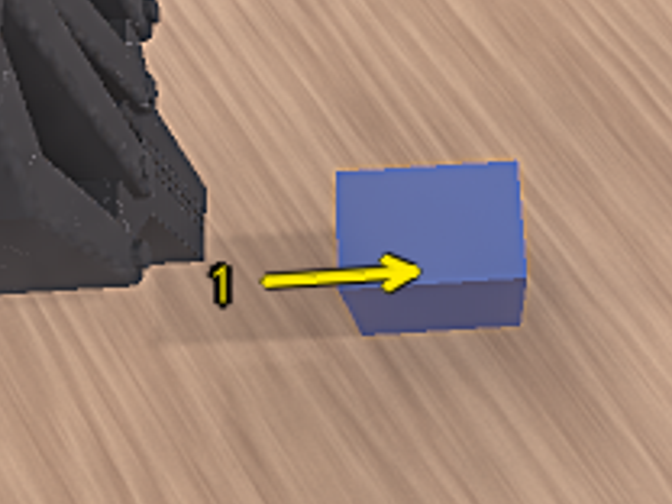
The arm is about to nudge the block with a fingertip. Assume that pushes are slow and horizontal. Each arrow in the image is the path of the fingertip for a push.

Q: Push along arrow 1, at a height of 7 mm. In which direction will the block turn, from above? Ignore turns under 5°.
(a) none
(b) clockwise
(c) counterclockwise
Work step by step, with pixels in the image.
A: The push goes from [267, 281] to [412, 271].
In the image, it goes mostly right.
The center of mass is at [434, 254]. Projected to the push's height, it's at [437, 269].
The push's line passes through the center of mass.
Pushing right, through the center of mass, slides it with almost no turn.
Answer: a
